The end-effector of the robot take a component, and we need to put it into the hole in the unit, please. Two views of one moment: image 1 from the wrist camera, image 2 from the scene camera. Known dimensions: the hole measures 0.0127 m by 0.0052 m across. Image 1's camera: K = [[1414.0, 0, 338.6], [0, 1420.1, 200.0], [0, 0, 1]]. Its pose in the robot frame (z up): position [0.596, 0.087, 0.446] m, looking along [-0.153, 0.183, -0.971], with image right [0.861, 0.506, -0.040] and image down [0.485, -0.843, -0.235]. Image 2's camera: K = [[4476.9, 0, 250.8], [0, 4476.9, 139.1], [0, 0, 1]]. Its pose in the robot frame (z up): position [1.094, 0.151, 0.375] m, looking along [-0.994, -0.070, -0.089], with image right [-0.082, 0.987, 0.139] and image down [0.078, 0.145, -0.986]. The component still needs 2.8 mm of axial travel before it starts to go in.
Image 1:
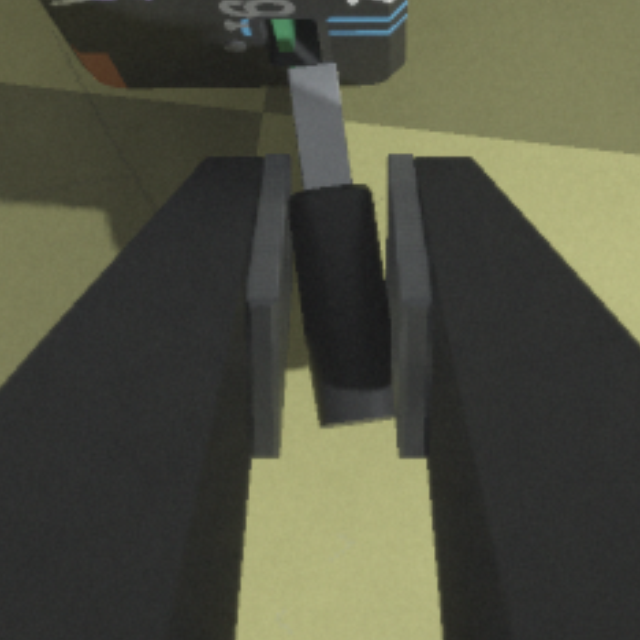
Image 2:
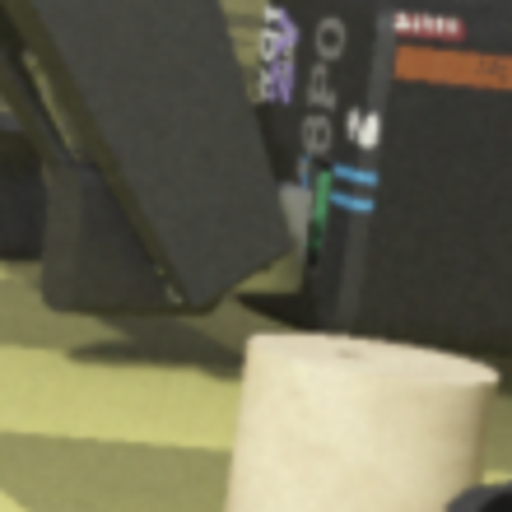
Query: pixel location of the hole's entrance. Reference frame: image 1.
(292, 43)
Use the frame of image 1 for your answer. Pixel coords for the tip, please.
(312, 80)
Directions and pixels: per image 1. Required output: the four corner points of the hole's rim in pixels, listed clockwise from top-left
(258, 19), (315, 18), (323, 65), (270, 65)
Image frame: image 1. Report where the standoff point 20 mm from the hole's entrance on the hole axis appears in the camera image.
(290, 251)
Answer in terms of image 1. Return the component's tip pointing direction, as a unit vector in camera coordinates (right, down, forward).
[-0.14, -0.98, 0.18]
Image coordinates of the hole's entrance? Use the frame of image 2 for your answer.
(314, 213)
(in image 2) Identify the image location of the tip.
(297, 237)
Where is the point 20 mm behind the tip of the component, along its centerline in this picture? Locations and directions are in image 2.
(154, 238)
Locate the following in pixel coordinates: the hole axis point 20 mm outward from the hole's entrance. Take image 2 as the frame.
(163, 200)
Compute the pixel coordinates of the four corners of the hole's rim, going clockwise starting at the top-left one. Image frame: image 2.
(312, 157), (332, 164), (317, 269), (297, 262)
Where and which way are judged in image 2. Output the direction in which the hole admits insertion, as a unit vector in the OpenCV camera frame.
[0.89, 0.09, 0.44]
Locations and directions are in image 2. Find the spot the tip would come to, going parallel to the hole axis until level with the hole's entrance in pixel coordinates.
(318, 239)
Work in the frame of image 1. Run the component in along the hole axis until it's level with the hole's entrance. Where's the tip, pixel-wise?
(312, 53)
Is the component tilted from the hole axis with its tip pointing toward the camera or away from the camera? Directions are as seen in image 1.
Toward
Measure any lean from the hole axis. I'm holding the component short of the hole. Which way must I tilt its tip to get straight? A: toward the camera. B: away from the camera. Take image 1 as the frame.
B
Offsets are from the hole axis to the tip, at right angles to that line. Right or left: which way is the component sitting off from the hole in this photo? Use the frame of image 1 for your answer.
right
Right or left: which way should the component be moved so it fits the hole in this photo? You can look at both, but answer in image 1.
left
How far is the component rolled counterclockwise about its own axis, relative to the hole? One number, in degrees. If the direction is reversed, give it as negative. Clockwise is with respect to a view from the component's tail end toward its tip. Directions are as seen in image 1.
-2
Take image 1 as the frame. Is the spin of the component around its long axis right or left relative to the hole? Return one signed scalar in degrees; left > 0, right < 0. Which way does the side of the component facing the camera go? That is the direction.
-2
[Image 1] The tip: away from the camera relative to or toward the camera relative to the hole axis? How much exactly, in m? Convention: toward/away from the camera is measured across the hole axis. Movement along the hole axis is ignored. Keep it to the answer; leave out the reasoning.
0.0027 m away
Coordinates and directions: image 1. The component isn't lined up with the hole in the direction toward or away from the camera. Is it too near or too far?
Too far
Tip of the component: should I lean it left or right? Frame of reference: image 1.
Right.
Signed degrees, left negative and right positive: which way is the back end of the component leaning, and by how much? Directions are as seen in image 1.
+8°
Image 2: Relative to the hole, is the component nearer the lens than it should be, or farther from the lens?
Nearer
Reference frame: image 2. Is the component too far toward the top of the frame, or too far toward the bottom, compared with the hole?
Too far toward the bottom
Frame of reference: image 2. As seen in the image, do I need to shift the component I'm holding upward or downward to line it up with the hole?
upward
